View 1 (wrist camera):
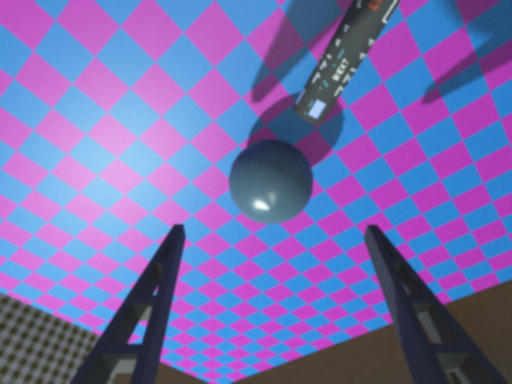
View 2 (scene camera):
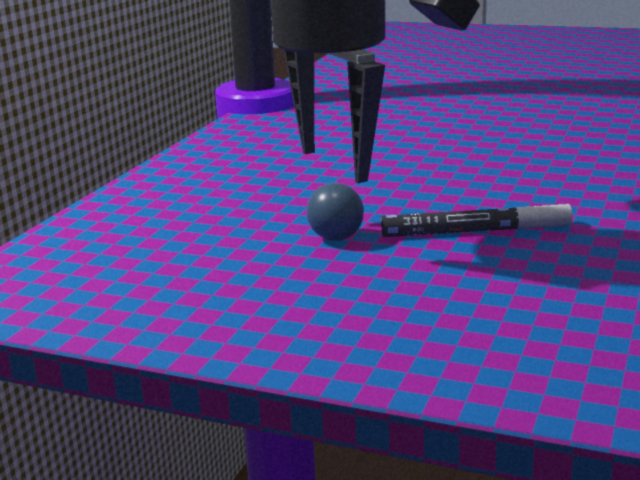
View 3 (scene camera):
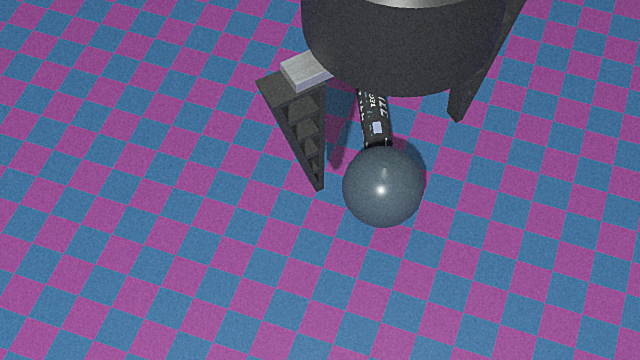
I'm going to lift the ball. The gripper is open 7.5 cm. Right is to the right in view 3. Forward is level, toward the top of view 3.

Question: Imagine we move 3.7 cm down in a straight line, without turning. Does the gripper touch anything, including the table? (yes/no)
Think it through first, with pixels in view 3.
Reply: Path of the gripper's tip: [386, 149] to [382, 188]
Height above the table: 5.6 cm to 1.9 cm
Nothing is in the way.
Answer: no
